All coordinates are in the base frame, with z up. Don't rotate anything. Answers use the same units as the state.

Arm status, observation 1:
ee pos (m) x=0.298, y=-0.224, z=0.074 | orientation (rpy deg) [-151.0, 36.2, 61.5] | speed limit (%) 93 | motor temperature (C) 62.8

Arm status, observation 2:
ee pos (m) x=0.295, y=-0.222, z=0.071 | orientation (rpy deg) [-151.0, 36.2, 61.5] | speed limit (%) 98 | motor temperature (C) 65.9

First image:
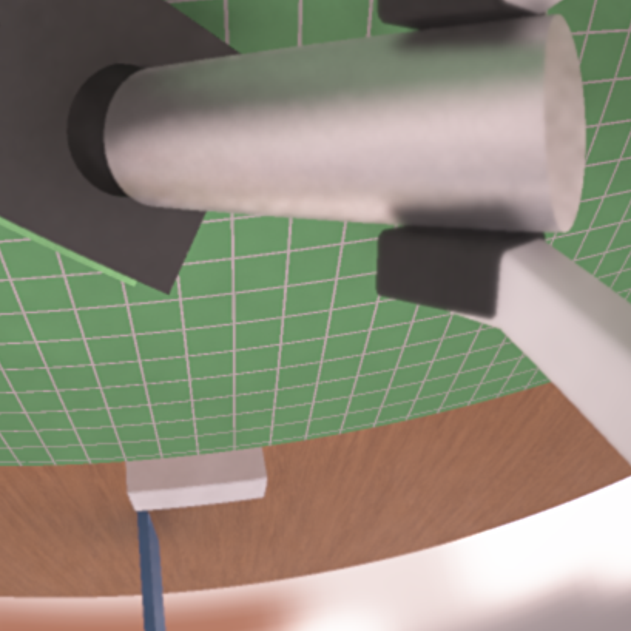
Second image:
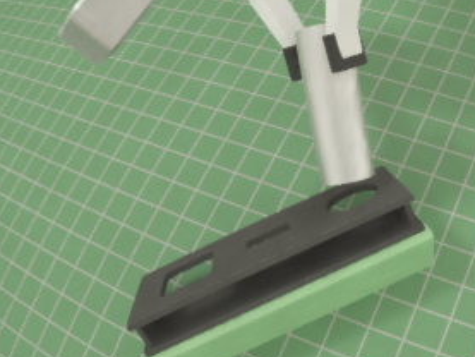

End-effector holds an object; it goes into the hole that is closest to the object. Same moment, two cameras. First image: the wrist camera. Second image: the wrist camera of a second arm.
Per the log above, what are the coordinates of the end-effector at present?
x=0.295, y=-0.222, z=0.071
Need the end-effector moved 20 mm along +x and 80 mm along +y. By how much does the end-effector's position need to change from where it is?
x=0.020, y=0.080, z=0.000
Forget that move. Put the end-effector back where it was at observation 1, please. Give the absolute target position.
x=0.298, y=-0.224, z=0.074
